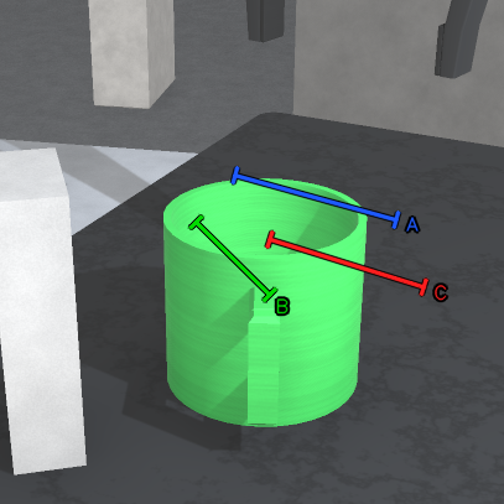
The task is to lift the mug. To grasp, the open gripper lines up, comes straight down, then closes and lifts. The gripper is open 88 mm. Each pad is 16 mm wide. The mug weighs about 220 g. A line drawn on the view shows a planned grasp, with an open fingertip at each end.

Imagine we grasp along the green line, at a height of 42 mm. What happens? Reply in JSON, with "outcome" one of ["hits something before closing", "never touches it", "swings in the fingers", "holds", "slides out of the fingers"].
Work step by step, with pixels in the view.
Open fingertips: (196, 222) and (269, 294)
Way in: clear.
The fingers overlap it by 38 mm from their tips.
Width at the pads: 4 mm
Once gripped, the pads press on it head-on.
Weight: about 220 g
Center of mass: (263, 317), 47 mm horizontally from the middle of where it's gripped
The pads can hold that.
Answer: {"outcome": "holds"}
